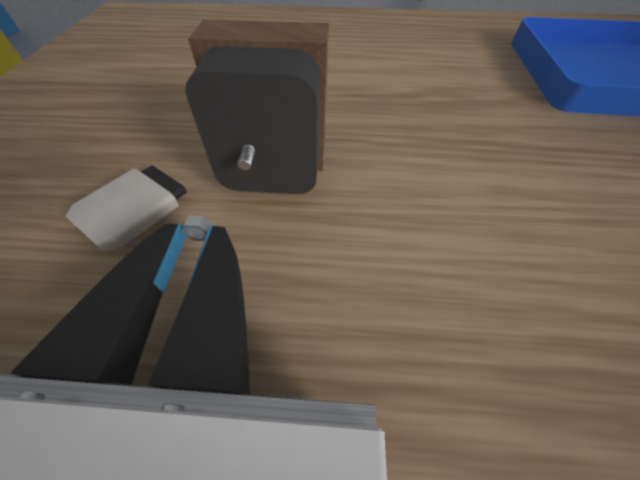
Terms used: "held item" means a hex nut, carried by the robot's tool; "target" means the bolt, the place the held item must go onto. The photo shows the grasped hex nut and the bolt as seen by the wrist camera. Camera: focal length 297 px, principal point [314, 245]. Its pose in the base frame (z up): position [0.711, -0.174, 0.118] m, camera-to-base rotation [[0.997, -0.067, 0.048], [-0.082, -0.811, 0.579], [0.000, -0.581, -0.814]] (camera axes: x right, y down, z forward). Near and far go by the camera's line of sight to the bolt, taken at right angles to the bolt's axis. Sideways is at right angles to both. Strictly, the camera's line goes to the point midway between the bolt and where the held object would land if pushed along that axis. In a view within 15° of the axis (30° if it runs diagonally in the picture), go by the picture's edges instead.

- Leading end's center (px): [199, 223]
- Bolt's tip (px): [243, 165]
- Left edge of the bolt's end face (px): [237, 162]
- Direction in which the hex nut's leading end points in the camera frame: [0.07, -0.81, 0.58]
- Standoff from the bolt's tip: 33.2 mm
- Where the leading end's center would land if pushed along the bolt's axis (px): [221, 167]

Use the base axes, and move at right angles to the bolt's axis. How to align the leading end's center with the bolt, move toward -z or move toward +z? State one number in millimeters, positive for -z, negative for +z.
-1.8

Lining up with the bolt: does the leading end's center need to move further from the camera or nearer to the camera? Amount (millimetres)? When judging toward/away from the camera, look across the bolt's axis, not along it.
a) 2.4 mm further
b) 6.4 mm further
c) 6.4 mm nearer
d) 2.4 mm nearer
c

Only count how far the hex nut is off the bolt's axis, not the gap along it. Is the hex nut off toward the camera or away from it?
away

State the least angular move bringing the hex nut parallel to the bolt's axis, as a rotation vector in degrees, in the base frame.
[0, 0, 0]

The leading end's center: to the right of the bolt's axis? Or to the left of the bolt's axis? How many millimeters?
8.9 mm left

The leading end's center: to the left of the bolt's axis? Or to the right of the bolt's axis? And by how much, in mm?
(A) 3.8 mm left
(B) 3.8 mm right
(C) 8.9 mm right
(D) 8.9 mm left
D

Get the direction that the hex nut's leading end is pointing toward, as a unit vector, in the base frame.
[0.15, 0.99, 0.00]

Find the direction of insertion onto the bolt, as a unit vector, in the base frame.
[0.15, 0.99, 0.00]
